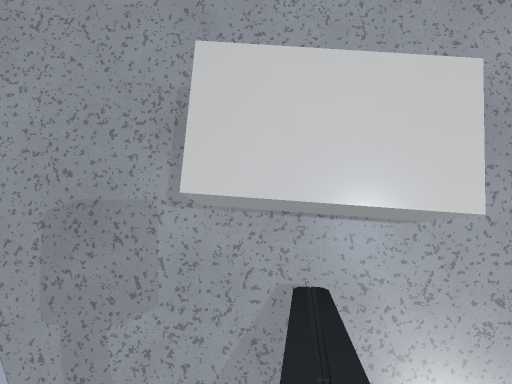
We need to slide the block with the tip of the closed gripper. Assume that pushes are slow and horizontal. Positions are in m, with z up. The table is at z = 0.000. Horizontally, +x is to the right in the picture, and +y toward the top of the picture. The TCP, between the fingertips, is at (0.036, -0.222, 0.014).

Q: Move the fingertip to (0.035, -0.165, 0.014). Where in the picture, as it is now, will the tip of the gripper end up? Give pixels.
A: (304, 151)

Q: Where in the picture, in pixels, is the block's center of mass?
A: (322, 141)

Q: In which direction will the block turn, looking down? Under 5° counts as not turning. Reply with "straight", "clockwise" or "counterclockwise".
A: clockwise

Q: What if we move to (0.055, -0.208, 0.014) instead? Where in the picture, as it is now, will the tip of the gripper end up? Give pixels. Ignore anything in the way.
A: (357, 255)
